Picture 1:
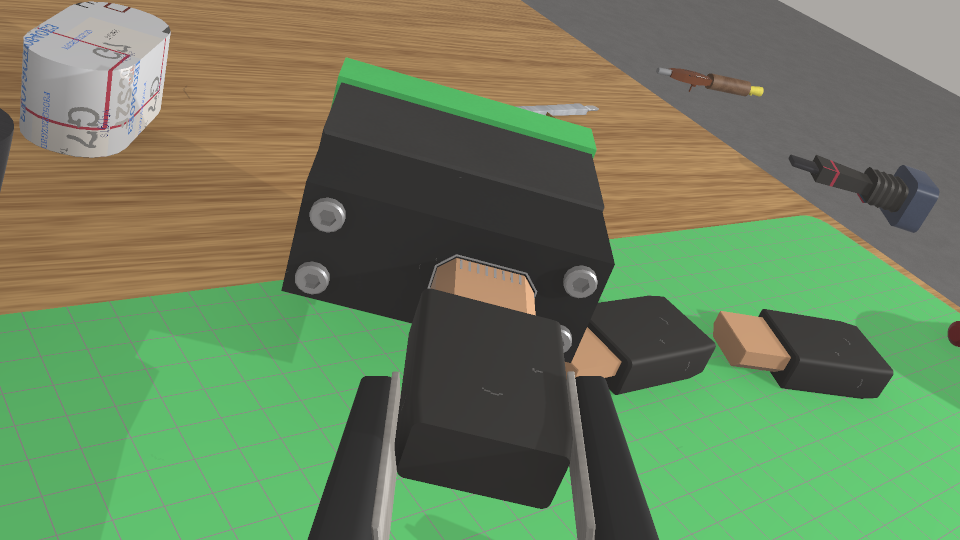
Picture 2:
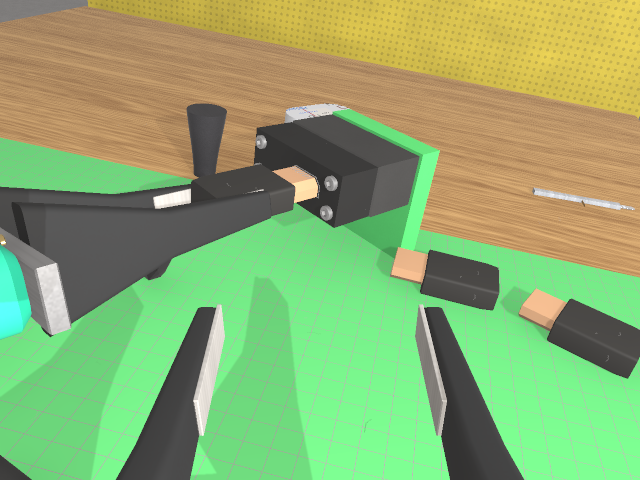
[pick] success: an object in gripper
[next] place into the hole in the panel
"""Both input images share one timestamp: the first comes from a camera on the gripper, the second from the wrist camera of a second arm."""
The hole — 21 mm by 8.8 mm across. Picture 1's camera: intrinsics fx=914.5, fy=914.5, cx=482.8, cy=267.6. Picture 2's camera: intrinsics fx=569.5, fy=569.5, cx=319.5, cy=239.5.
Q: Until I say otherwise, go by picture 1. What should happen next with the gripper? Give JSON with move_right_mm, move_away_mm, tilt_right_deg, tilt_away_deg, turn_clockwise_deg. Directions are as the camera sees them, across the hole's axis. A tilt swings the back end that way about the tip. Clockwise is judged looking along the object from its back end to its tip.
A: {"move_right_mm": 0.1, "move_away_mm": 0.1, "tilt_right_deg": 0, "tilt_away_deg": 0, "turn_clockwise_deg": 0}
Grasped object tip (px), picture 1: (484, 283)
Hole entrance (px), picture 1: (485, 282)
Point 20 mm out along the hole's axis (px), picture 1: (485, 340)
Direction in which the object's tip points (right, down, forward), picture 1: [0.01, -0.52, 0.85]
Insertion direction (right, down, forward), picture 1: [0.00, -0.52, 0.85]
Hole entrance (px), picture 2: (304, 179)
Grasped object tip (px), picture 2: (304, 179)
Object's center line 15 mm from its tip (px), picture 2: (279, 185)
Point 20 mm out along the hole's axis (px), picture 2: (271, 188)
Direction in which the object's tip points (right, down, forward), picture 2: [0.74, -0.25, 0.62]
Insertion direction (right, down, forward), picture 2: [0.74, -0.26, 0.63]
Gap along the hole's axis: 0 mm
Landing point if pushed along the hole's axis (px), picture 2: (304, 179)
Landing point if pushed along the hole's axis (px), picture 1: (484, 282)
